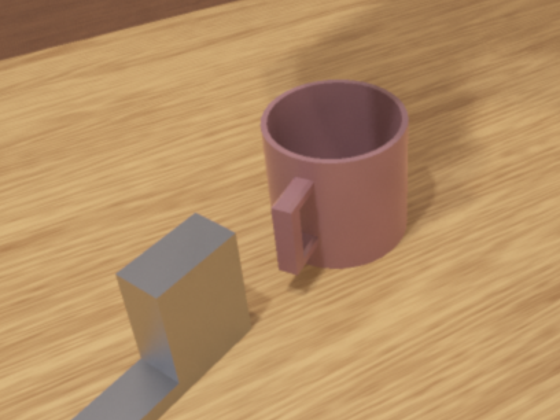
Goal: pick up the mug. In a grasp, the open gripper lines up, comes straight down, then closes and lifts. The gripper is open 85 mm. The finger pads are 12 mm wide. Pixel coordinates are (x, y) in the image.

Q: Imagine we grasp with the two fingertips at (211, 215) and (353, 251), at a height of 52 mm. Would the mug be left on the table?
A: No.
